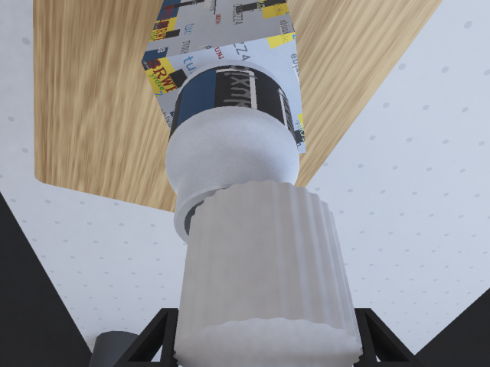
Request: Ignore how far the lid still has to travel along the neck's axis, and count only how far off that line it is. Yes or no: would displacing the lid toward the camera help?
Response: No

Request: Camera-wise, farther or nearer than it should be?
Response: Nearer

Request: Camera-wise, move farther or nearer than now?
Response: Farther

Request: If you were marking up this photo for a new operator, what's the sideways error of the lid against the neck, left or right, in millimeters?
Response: Right, 8 mm

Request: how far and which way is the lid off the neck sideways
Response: 8 mm right
